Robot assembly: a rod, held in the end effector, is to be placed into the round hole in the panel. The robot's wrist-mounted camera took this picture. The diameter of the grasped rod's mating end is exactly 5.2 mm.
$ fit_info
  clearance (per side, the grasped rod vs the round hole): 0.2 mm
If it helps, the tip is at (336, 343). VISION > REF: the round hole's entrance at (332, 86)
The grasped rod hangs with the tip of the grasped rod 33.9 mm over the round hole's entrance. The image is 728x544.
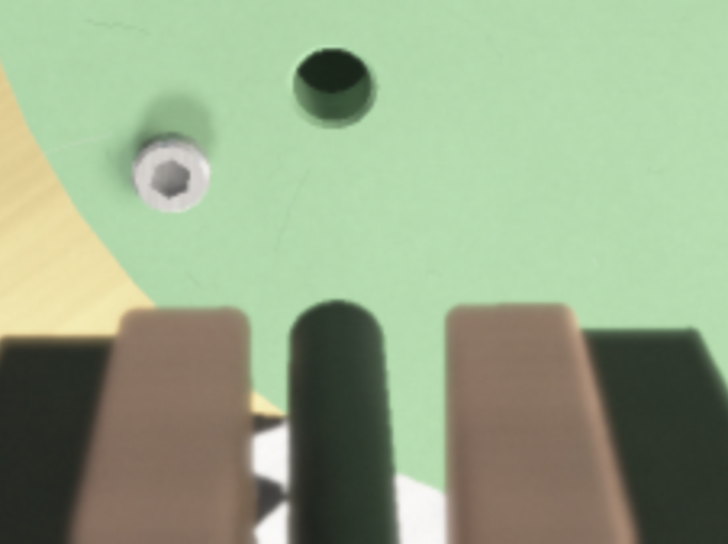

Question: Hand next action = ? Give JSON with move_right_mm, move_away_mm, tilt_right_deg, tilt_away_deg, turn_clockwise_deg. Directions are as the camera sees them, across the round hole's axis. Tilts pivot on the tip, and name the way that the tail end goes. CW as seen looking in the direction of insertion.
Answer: {"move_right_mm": 0.0, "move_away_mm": 0.1, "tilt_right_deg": -1, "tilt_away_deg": 0, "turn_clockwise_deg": 0}
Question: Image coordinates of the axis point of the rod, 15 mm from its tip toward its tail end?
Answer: (342, 521)
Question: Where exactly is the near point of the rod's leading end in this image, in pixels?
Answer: (335, 299)
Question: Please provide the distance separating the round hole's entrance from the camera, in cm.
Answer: 13.2 cm
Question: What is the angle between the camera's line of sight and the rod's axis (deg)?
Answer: 31°
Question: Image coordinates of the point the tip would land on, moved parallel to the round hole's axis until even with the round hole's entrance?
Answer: (332, 86)
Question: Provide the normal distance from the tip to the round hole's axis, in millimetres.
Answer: 0 mm
